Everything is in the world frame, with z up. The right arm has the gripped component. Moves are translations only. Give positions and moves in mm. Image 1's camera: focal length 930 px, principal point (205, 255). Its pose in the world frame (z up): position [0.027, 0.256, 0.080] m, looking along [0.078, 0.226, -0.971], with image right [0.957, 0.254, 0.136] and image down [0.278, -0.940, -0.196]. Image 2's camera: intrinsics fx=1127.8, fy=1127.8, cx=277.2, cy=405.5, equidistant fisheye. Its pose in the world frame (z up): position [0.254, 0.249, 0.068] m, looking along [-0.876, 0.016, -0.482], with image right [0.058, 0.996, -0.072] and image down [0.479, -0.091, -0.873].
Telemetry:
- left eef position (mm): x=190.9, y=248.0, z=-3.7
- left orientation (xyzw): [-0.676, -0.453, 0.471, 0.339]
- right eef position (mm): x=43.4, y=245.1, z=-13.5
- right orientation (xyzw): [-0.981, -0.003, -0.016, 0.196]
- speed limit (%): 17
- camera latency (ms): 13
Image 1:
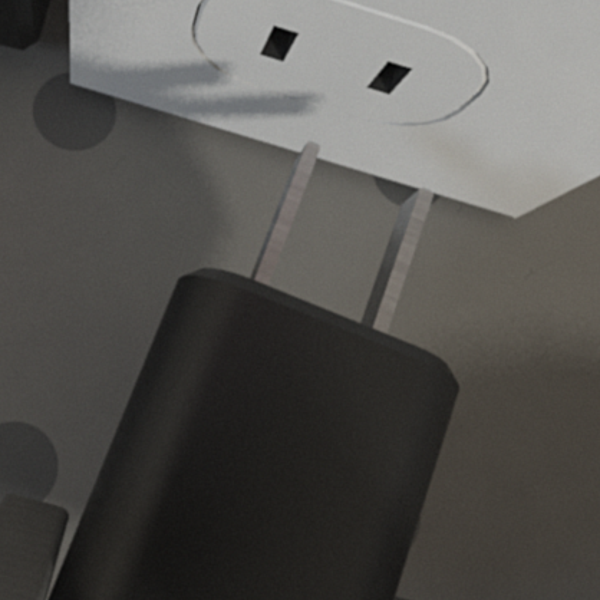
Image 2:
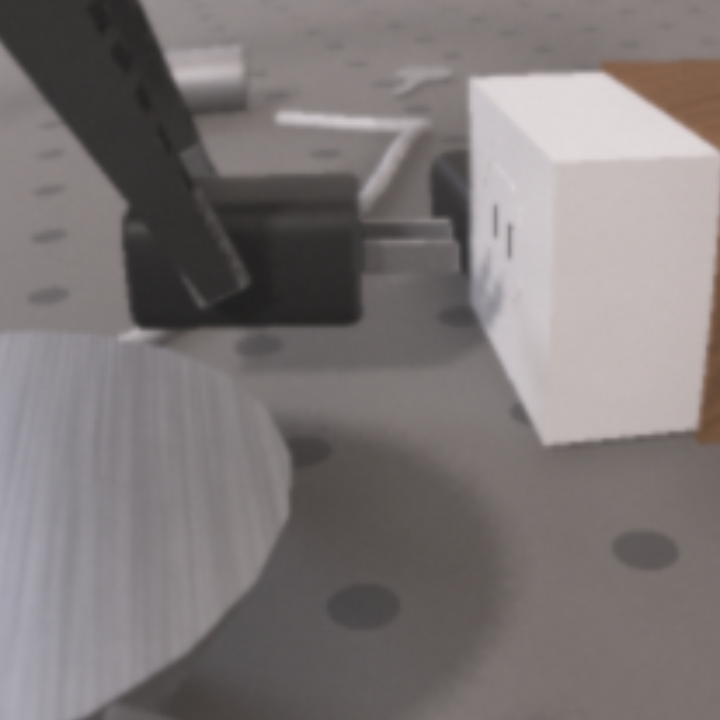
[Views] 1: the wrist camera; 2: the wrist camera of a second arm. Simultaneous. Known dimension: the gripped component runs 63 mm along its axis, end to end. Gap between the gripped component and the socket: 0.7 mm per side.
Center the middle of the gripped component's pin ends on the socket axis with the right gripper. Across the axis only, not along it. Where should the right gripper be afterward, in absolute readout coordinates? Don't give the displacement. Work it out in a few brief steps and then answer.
Now at x=43.4, y=245.1, z=-13.5
Move by x=-6.0, y=0.0, z=0.0
x: 43.4 - 6.0 = 37.4
y: 245.1 + 0.0 = 245.1
z: -13.5 + 0.0 = -13.5
Final answer: x=37.4, y=245.1, z=-13.5

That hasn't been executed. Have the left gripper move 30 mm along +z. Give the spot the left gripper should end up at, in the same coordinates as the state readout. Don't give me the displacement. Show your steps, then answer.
Now at x=190.9, y=248.0, z=-3.7
Move by x=0.0, y=0.0, z=30.0
x: 190.9 + 0.0 = 190.9
y: 248.0 + 0.0 = 248.0
z: -3.7 + 30.0 = 26.3
Final answer: x=190.9, y=248.0, z=26.3
